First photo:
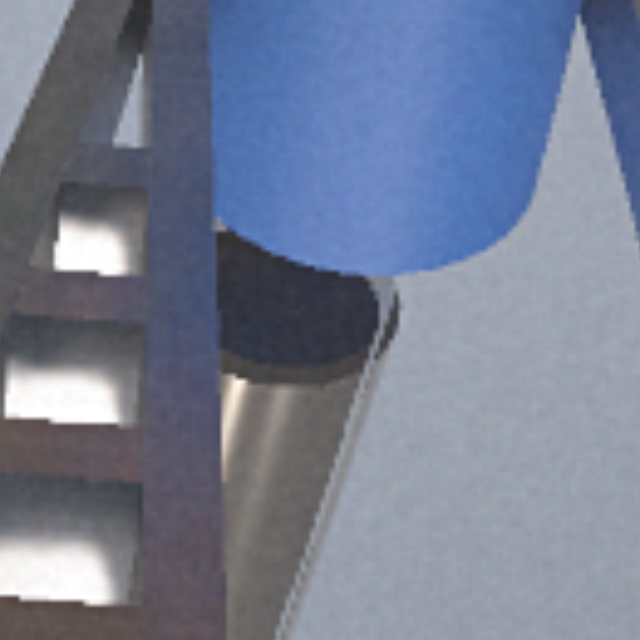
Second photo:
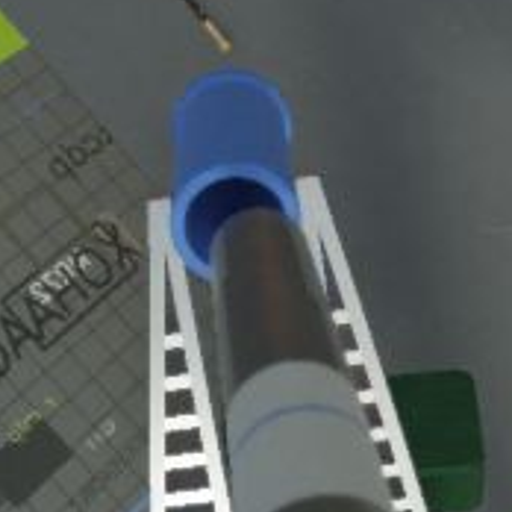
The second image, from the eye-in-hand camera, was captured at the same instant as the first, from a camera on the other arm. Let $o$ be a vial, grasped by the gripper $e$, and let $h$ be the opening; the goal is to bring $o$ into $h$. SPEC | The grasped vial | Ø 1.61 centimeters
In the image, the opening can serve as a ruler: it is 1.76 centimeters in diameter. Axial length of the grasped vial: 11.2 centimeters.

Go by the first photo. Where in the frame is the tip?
x=280, y=282
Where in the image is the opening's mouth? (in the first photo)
x=356, y=153
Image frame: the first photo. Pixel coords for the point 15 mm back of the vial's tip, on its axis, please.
x=242, y=423
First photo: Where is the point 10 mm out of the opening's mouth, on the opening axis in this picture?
x=335, y=267
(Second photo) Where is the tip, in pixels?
x=259, y=253
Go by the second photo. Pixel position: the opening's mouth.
x=235, y=225
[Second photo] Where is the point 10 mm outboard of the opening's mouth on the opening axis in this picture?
x=236, y=249
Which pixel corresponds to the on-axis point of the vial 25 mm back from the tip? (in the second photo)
x=272, y=316
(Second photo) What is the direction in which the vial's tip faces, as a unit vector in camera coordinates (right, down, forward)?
[-0.02, -0.41, 0.91]
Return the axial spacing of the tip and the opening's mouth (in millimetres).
11
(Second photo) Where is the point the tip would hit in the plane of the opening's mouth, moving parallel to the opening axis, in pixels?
x=257, y=228
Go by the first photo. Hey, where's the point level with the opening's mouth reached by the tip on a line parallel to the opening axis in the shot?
x=300, y=161
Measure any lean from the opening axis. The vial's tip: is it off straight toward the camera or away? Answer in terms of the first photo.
Toward, by 2°.
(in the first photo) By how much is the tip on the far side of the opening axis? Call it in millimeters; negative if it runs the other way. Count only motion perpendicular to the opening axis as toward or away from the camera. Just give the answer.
-2
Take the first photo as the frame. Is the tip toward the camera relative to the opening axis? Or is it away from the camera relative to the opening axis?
toward
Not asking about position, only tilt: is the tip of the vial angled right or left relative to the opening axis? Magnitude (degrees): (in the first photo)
3 degrees right
